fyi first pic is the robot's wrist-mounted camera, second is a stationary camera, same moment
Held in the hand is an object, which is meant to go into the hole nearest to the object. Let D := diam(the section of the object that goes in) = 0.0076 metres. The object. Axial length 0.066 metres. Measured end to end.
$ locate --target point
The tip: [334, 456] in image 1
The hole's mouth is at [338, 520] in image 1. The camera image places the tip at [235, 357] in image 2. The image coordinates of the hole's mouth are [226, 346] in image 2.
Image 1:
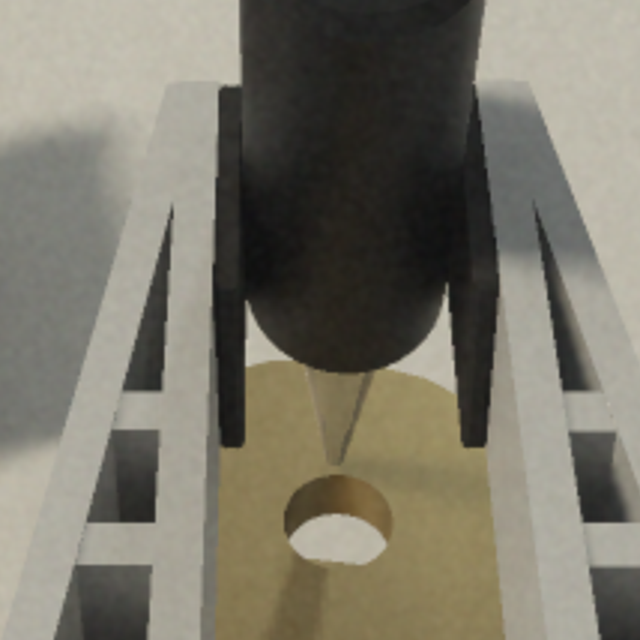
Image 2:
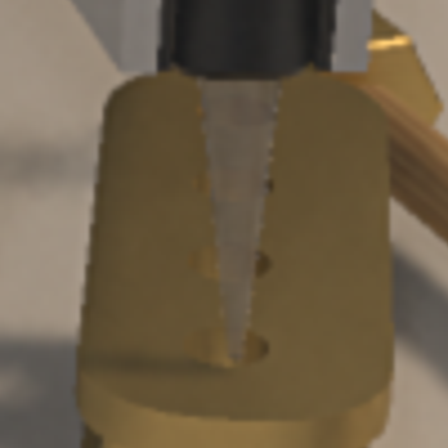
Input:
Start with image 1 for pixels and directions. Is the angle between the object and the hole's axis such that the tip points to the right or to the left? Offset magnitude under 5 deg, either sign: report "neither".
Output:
neither
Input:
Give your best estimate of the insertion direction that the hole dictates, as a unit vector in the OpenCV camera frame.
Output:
[0.03, 0.81, 0.59]
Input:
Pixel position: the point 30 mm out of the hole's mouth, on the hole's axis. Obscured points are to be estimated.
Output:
[342, 242]
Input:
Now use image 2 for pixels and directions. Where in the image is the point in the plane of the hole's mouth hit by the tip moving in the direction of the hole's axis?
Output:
[234, 369]
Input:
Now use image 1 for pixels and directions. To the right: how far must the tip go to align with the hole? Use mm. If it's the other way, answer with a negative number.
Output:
0
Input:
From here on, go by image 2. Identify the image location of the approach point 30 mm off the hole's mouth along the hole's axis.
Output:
[245, 52]
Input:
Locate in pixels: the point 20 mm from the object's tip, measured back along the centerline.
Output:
[239, 146]
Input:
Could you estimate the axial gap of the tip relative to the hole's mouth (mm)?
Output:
1
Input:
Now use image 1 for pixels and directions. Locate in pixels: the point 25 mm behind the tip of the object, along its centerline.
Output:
[343, 301]
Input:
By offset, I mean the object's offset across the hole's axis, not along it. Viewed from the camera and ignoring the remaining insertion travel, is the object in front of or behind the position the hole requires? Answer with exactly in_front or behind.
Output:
behind
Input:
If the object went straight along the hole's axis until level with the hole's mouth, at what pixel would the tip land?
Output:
[334, 467]
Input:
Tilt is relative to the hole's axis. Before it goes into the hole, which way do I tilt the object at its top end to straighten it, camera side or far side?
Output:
Far side
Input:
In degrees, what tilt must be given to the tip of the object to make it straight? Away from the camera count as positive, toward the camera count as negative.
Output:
-14°
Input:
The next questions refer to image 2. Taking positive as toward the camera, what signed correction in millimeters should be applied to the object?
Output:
-5 mm
